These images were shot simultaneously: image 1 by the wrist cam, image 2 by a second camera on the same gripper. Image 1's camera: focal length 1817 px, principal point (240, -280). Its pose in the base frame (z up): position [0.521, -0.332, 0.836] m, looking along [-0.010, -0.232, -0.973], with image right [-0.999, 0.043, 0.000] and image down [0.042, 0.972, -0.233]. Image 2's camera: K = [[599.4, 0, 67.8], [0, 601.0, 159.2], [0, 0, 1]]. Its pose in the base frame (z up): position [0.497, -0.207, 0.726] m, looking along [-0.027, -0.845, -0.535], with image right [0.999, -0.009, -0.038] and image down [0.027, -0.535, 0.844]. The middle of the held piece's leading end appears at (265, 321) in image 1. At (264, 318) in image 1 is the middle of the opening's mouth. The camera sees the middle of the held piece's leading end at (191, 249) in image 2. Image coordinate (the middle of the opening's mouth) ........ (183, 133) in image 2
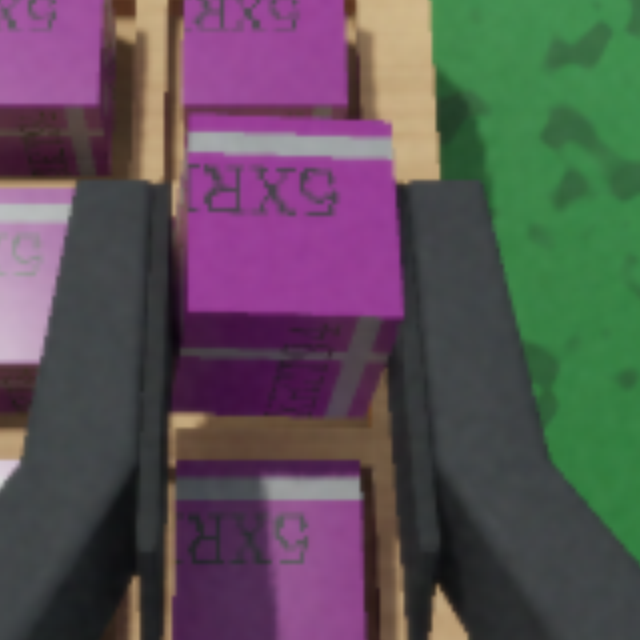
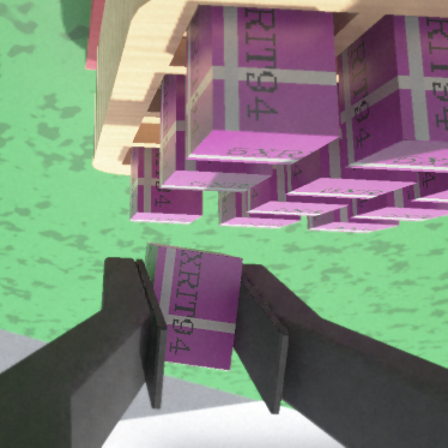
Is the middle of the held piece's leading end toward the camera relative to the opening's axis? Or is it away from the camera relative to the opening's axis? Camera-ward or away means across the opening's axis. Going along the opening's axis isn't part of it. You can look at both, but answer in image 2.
toward
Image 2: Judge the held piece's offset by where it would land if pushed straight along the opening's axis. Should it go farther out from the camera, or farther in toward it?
Farther out from the camera, 7 mm.
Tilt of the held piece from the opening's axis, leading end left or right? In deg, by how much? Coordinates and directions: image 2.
right, 7°
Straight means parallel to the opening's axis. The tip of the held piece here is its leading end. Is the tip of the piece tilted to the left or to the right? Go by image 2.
The tip is tilted to the right.
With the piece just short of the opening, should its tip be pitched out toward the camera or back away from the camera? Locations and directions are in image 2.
Back away from the camera
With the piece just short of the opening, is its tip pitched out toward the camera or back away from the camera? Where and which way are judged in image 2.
Out toward the camera
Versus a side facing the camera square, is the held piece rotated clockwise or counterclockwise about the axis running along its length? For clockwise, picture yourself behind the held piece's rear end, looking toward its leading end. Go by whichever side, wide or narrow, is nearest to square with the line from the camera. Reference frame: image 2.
clockwise
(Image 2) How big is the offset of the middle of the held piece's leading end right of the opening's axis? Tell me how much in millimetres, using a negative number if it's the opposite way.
+2
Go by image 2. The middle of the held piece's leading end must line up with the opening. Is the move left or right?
left
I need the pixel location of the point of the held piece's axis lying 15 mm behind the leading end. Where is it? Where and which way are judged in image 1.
(285, 244)
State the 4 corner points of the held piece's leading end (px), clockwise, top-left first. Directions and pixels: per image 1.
(172, 229), (355, 235), (364, 419), (169, 414)
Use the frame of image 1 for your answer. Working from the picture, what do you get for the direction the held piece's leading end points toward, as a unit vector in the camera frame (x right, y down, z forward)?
[-0.09, 0.65, 0.75]
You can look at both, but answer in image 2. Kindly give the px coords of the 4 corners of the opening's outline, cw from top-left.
(144, 116), (244, 121), (217, 146), (131, 142)
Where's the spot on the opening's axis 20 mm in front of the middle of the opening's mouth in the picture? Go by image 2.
(183, 223)
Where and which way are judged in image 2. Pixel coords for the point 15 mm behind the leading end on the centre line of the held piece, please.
(182, 325)
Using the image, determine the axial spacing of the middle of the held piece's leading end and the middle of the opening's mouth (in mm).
26 mm
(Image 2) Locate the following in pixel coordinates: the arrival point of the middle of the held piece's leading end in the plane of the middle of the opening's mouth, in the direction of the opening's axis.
(191, 124)
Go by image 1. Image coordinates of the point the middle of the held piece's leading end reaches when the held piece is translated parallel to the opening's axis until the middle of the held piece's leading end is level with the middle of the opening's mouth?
(262, 391)
